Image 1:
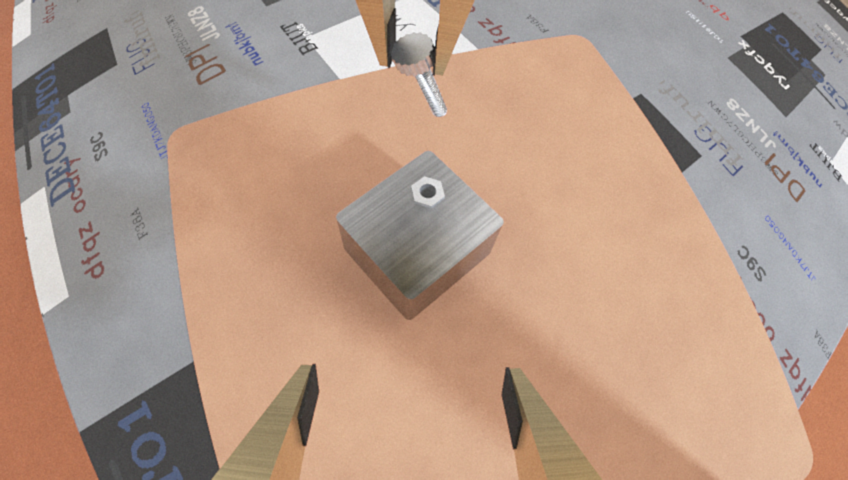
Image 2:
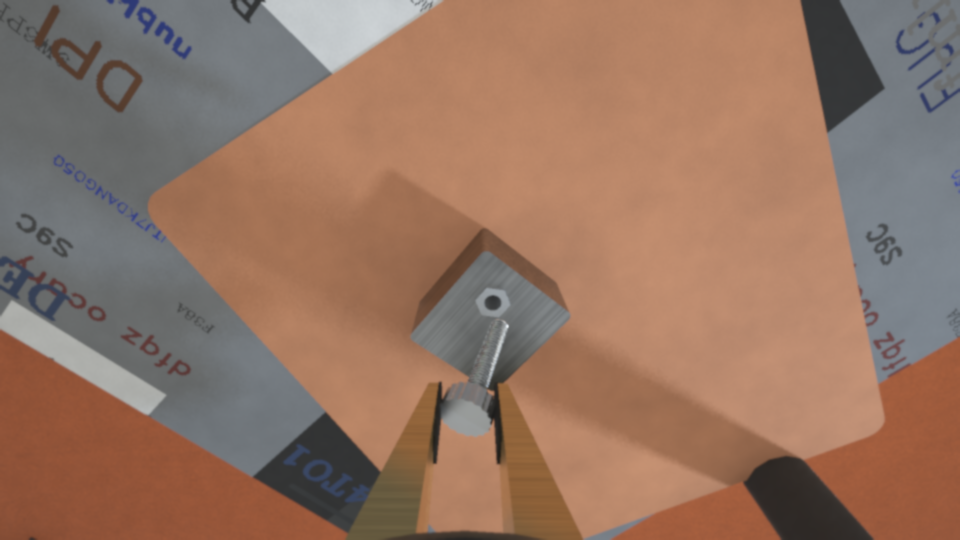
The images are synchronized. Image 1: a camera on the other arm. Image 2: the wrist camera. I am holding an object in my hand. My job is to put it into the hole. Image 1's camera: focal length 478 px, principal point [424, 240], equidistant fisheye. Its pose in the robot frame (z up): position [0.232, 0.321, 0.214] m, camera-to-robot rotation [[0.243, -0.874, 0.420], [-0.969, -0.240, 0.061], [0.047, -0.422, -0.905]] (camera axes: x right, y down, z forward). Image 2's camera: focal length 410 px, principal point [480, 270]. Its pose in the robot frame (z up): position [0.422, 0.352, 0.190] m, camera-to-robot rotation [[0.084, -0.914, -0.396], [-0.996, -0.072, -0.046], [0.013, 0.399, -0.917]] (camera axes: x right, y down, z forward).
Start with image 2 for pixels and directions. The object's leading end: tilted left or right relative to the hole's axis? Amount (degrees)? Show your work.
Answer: Leading end at [499, 325]
30 mm back along its center line: [473, 395]
If it were straight, that would be at [506, 385]
The difference has a component of 34.2 px left
At about 3.73 px/mm, that's 34.2 / 3.73 = 9.2 mm
Its back end leans asin(9.2 / 30) = 18° that way, so its leading end points right
Answer: right, 18°

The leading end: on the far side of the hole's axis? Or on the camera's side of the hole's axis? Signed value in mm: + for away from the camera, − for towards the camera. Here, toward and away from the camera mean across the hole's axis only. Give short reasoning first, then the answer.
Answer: Image 2: leading end at [499, 325], hole at [492, 302]
Image 1: leading end at [439, 111], hole at [427, 190]
Let g be the gap along the axis, d the offset away from image 2's camera, and s the offset to the right in image 2
s ≈ 1.7 mm
In image 2 it looks 7.7 mm out along the axis: 0.47 g + 0.88 d - 0.01 s = 7.7
In image 1 it looks 31.1 mm out along the axis: 0.52 g - 0.86 d + 0.03 s = 31.1
Solving: g = 39.4 mm, d = -12.3 mm
Answer: -12.3

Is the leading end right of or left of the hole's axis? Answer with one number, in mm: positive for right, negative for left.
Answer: 1.7

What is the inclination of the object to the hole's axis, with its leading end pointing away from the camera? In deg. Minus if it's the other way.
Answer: -7
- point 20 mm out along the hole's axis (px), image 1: [430, 165]
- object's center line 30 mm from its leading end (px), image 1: [418, 63]
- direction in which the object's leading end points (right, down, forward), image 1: [0.27, 0.31, 0.91]
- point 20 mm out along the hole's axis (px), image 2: [495, 327]
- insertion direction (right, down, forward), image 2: [-0.01, -0.40, 0.92]
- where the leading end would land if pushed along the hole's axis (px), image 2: [494, 276]
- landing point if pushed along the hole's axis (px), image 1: [433, 167]
